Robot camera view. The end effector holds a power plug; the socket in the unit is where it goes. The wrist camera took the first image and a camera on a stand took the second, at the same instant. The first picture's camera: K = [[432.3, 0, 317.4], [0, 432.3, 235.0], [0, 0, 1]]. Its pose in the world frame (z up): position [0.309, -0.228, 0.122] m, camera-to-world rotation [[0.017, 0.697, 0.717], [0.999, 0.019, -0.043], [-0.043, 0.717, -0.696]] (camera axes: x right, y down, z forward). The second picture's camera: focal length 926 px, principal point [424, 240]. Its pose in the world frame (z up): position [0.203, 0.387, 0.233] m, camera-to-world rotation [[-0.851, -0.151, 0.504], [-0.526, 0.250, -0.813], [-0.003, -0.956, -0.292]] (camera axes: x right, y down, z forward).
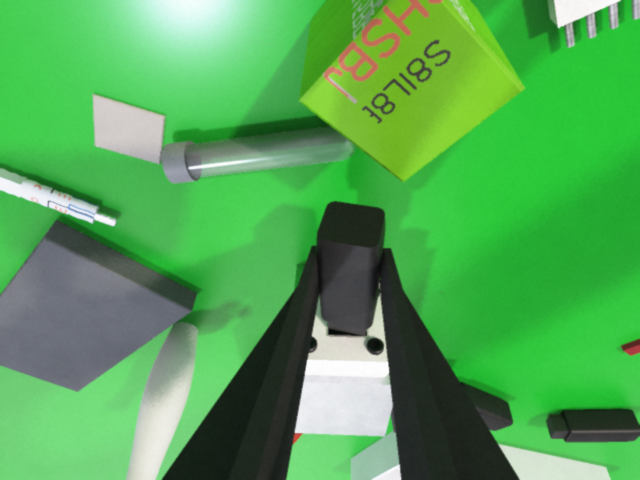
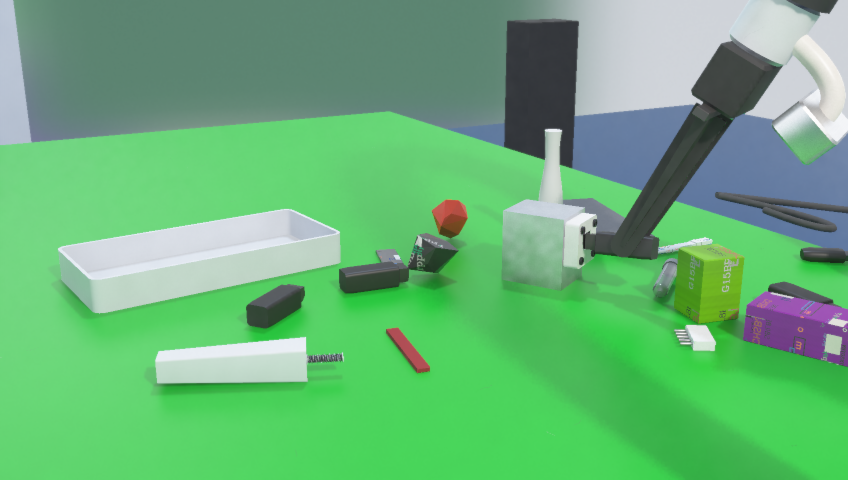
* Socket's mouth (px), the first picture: [347, 321]
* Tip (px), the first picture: [349, 318]
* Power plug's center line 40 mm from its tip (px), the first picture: [351, 245]
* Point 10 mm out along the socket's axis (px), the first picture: [348, 305]
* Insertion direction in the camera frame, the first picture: [0.02, 0.70, 0.72]
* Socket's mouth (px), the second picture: [586, 240]
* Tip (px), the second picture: [588, 241]
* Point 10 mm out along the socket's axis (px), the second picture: [599, 242]
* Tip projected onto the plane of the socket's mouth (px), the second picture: [585, 240]
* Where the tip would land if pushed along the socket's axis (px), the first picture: [349, 321]
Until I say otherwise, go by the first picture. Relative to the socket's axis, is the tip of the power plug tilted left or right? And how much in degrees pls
Right, 1°
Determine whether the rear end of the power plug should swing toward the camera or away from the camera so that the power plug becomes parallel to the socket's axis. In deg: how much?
Away, 2°
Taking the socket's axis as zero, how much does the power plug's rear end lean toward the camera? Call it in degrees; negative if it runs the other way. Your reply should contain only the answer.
2
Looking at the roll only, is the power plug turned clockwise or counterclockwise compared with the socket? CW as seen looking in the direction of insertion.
Clockwise
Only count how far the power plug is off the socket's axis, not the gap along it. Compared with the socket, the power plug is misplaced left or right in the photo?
Right
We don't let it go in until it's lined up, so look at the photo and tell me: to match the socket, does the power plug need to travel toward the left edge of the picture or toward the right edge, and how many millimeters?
Toward the left edge, 1 mm
